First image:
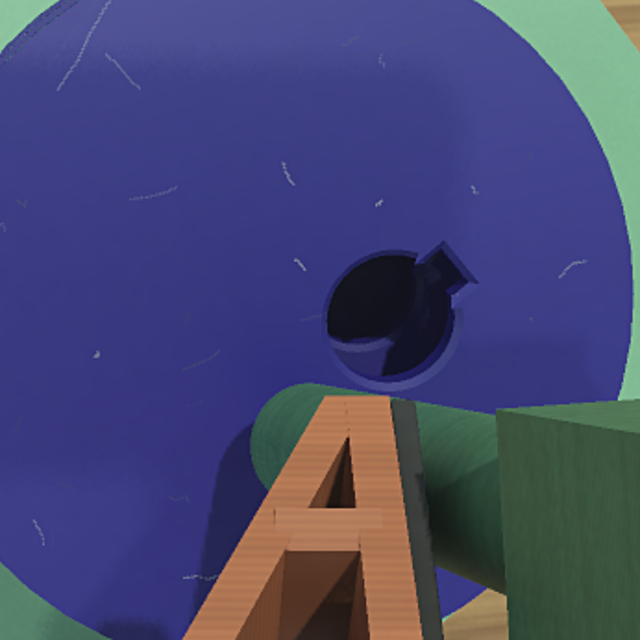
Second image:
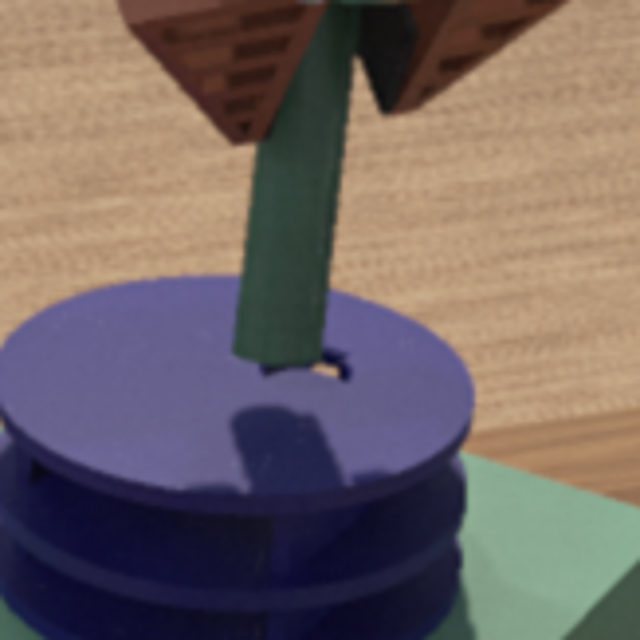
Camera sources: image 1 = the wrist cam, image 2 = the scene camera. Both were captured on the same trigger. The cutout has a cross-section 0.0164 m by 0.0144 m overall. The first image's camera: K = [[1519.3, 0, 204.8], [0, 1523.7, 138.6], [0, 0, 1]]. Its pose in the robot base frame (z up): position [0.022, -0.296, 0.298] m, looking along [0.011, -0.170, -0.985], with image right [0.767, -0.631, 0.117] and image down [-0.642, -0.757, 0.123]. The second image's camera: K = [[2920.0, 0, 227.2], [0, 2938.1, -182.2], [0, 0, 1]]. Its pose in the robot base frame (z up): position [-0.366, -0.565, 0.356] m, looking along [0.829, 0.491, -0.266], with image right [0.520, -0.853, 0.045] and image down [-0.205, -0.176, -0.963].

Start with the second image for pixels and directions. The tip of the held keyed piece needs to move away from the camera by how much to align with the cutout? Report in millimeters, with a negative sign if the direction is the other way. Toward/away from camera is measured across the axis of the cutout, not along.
13.9

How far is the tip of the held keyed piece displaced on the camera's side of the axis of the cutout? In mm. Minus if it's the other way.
13.9

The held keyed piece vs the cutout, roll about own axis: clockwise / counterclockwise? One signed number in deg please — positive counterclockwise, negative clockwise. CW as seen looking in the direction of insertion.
-39

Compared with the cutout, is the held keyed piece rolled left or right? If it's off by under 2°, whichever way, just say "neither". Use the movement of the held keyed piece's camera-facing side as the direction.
left

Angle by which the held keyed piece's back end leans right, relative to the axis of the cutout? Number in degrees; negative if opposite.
3

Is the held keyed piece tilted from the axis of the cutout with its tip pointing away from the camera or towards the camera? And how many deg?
15° towards

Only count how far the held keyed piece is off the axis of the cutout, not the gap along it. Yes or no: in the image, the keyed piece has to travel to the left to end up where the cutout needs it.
No

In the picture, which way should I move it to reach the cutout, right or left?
right
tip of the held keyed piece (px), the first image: [308, 444]
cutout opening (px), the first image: [392, 320]
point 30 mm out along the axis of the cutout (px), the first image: [472, 401]
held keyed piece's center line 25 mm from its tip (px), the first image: [401, 472]
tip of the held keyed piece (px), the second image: [269, 357]
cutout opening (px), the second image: [306, 369]
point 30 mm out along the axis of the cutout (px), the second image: [316, 202]
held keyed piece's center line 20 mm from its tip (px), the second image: [284, 233]
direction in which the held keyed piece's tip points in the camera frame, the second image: [-0.12, 0.99, 0.01]
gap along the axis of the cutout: 8.6 mm
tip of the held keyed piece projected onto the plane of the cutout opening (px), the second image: [267, 405]
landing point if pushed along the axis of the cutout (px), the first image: [293, 419]

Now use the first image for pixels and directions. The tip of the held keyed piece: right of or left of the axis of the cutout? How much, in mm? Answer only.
10.9 mm left

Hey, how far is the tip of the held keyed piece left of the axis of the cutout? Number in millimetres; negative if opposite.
10.9
